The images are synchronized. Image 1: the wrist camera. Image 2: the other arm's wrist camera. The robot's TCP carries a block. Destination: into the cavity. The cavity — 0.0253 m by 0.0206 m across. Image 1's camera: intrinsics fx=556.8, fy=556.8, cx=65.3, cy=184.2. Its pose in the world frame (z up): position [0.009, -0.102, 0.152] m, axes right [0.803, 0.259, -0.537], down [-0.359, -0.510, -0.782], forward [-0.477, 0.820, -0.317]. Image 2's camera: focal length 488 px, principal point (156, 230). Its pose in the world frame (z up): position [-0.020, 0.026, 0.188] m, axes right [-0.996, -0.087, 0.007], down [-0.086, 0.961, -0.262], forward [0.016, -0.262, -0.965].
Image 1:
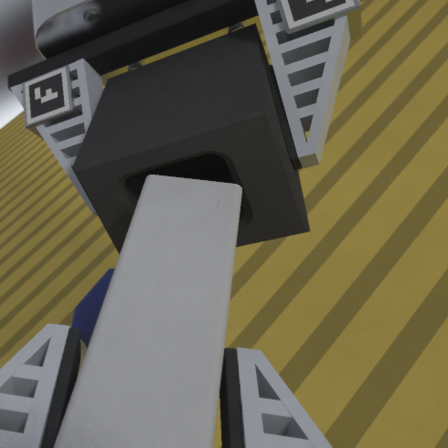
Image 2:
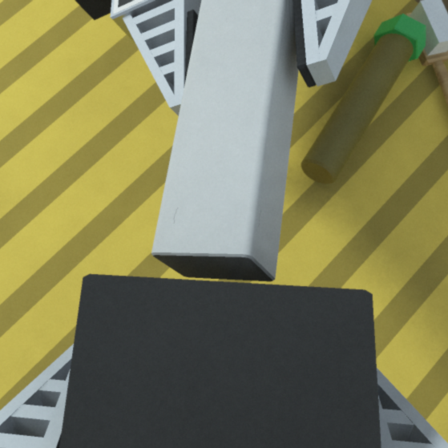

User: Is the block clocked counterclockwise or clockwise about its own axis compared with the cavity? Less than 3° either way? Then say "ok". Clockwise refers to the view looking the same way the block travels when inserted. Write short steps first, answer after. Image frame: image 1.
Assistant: Across its tip, its midline runs from (147, 201) to (237, 212)
Matched to the cavity, that would run from (151, 214) to (235, 198)
So it's rolled about 23° clockwise
So: Clockwise
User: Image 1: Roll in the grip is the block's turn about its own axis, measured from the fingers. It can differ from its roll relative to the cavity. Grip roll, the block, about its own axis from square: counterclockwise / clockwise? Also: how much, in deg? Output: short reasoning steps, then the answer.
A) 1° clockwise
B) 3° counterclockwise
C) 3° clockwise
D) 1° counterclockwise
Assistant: Across its tip, its midline runs from (147, 201) to (237, 212)
Square in the fingers, that would run from (147, 199) to (237, 214)
So it's rolled about 3° counterclockwise
So: B
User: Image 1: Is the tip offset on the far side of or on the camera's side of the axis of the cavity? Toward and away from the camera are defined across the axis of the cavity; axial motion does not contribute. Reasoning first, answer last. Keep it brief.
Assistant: Image 1: tip at (191, 206), cavity at (183, 203)
Image 2: tip at (213, 268), cavity at (228, 301)
Let g be the gap along the axis, d the offset away from image 1's camera, and s the offset to the right in image 1
s ≈ 2.0 mm
In image 1 it looks 0.6 mm out along the axis: 0.59 g + 0.81 d - 0.01 s = 0.6
In image 2 it looks 6.3 mm out along the axis: 0.98 g - 0.18 d - 0.08 s = 6.3
Solving: g = 5.9 mm, d = -3.6 mm
So: Camera's side
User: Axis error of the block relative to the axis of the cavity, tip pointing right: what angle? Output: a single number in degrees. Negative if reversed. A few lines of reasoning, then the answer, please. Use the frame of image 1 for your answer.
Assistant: Tip at (191, 206)
50 mm back along its center line: (149, 399)
If it were straight, that would be at (177, 396)
The difference has a component of 28.3 px left
At about 6.49 px/mm, that's 28.3 / 6.49 = 4.4 mm
Its rear end leans asin(4.4 / 50) = 5° that way, so its tip points right
So: +5
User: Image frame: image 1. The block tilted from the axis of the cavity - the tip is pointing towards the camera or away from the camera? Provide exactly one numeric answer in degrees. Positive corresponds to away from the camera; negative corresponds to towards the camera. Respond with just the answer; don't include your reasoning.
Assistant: -3
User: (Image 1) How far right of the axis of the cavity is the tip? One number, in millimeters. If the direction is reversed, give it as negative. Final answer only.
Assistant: +2.0
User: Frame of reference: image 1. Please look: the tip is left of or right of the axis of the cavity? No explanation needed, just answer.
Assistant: Right
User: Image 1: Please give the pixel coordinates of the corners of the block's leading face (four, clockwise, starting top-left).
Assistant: (147, 174), (241, 184), (234, 238), (147, 226)
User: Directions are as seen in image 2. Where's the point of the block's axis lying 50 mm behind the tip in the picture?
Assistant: (245, 60)
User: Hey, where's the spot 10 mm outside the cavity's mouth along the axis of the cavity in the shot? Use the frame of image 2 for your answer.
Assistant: (230, 252)
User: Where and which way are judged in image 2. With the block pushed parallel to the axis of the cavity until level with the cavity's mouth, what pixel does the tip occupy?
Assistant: (211, 297)
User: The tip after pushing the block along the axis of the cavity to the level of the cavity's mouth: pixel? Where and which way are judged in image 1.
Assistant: (192, 192)
